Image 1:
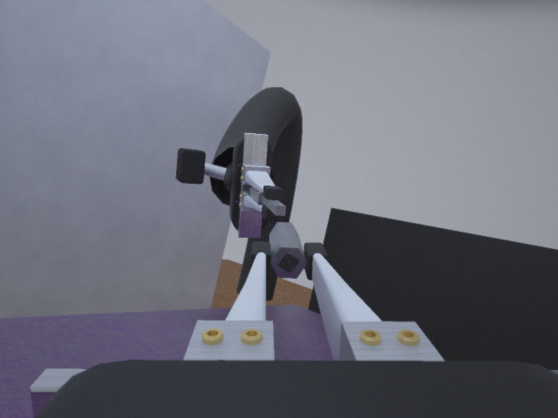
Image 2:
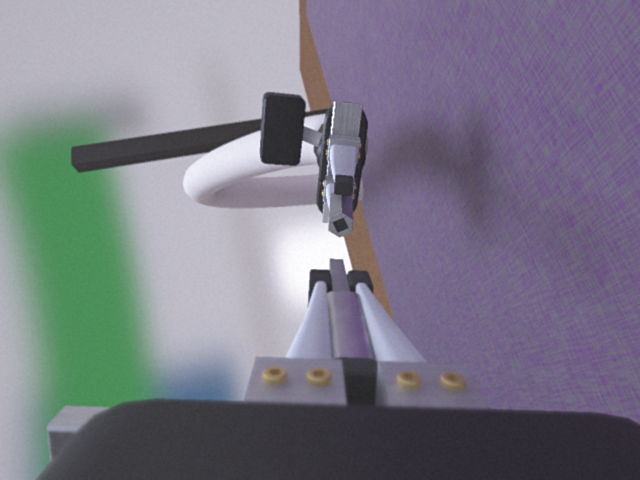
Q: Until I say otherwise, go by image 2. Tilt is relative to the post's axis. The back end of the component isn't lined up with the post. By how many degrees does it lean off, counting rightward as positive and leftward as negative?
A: +5°
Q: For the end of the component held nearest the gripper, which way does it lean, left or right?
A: right
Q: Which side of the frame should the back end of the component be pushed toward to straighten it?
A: Left
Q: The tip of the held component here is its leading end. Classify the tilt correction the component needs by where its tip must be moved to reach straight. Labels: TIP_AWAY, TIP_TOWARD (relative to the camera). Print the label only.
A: TIP_TOWARD
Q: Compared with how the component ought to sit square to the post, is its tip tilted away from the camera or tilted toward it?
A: Away from the camera
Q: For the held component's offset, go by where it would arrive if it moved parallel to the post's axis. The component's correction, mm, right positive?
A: -5.8 mm
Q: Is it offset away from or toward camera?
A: Toward
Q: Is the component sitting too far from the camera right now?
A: No
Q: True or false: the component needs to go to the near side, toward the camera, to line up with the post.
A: False
